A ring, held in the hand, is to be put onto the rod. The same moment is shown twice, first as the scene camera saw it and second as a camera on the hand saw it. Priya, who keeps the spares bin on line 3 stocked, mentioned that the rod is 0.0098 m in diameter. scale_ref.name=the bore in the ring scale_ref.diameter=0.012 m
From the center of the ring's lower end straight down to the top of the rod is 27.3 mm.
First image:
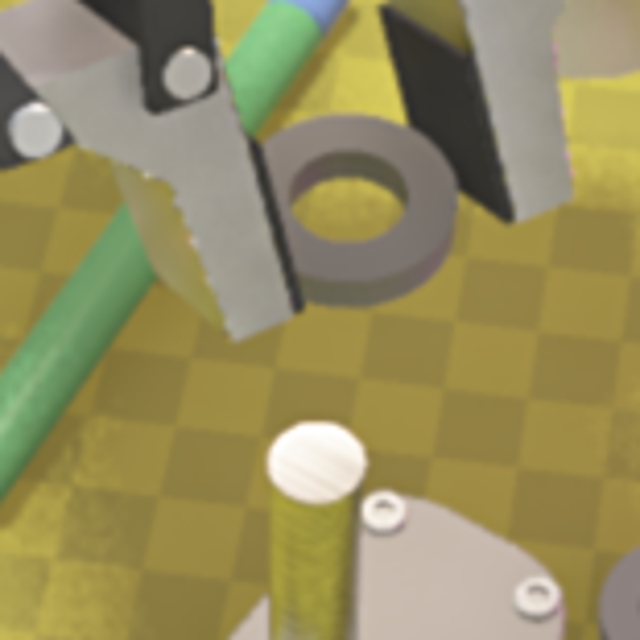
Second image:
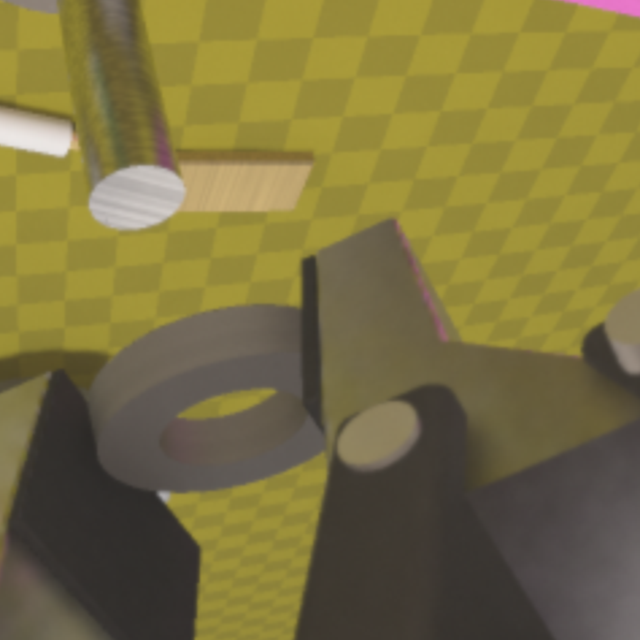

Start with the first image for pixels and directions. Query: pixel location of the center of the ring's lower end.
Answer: (347, 224)

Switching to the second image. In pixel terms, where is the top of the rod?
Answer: (137, 198)

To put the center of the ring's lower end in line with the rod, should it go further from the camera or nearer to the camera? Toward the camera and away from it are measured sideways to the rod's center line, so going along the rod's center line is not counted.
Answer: further

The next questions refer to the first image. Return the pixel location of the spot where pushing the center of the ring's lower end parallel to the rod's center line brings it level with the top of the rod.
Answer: (343, 390)

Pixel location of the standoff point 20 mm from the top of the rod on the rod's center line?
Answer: (319, 343)

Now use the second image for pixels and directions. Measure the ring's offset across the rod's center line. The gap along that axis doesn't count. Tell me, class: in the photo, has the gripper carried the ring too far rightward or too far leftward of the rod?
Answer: It has carried it too far rightward.

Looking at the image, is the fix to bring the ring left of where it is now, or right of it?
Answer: The fix is to bring it left.

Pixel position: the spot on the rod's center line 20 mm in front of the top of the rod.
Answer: (176, 368)

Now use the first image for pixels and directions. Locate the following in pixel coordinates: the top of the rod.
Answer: (317, 462)

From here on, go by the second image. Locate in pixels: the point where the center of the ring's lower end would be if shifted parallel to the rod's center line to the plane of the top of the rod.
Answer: (158, 131)

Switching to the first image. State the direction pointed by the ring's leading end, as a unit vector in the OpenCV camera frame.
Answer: [-0.07, 0.72, 0.69]

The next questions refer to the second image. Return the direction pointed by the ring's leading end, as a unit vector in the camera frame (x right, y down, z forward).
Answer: [-0.33, -0.74, 0.59]

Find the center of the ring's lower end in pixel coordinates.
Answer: (221, 381)
